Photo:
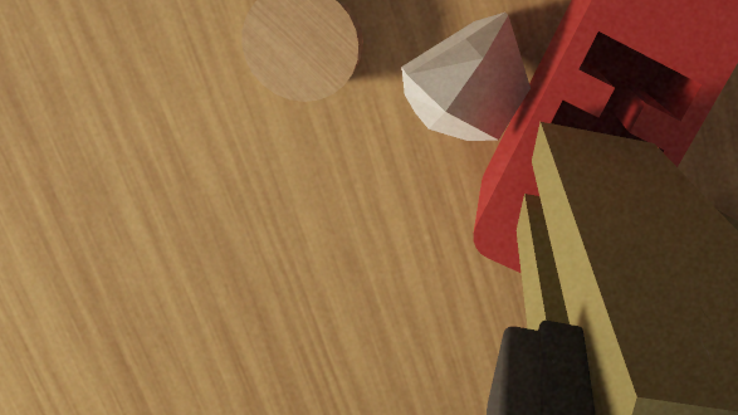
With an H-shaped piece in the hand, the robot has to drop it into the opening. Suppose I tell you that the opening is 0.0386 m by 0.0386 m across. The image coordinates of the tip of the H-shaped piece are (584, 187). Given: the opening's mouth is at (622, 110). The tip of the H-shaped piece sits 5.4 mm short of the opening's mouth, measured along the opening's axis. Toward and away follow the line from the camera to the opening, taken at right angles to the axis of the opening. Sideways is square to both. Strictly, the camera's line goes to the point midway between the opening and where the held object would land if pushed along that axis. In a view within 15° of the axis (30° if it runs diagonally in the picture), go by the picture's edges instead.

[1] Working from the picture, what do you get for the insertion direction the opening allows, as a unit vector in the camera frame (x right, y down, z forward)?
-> [-0.02, -0.25, 0.97]
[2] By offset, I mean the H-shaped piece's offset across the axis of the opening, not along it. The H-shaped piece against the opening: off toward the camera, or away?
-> away
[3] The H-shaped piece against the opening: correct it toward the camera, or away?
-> toward the camera
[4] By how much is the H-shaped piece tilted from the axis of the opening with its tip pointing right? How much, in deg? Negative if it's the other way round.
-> -1
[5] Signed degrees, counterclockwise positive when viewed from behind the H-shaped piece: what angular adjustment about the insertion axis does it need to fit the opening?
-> -15
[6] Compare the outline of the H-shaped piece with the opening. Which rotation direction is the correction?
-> Clockwise
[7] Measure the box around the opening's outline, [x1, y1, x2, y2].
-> [549, 32, 695, 184]
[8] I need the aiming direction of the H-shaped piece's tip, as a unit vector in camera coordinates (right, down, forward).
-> [-0.06, -0.27, 0.96]
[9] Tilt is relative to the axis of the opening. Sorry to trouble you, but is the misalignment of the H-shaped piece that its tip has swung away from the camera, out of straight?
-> No
